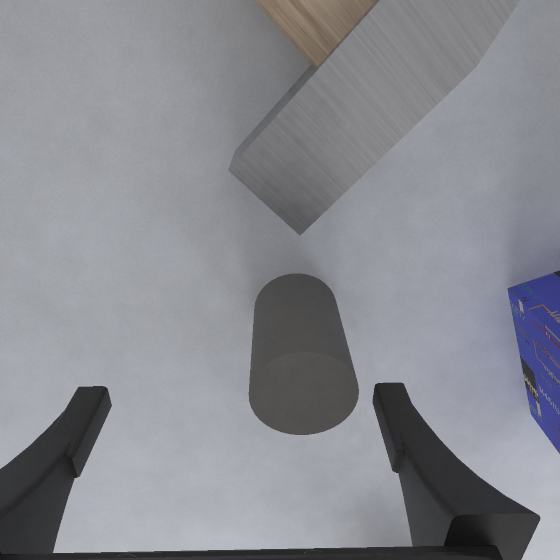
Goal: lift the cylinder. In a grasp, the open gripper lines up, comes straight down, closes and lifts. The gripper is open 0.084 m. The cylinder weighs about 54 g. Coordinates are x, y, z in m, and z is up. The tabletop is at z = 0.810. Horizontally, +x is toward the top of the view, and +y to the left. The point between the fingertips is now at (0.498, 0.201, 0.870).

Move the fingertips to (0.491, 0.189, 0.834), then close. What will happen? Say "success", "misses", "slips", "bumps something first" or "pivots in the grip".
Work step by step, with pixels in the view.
Open fingertips: (173, 346) and (381, 343)
Their height above the table: 0.024 m
Way in: clear.
The fingers overlap it by 0.031 m from their tips.
Width at the pads: 0.036 m
Once gripped, the pads press on it head-on.
Weight: about 54 g
Center of mass: (299, 346), 0.001 m horizontally from the middle of where it's gripped
The pads can hold that.
Answer: success

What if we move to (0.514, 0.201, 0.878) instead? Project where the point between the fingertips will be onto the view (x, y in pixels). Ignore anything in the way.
(238, 372)

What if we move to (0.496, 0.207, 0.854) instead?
(228, 367)

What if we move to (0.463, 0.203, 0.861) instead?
(241, 447)

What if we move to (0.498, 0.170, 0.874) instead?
(341, 402)

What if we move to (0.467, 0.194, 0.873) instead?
(264, 467)

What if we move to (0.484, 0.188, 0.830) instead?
(279, 352)

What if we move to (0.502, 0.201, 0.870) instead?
(241, 385)
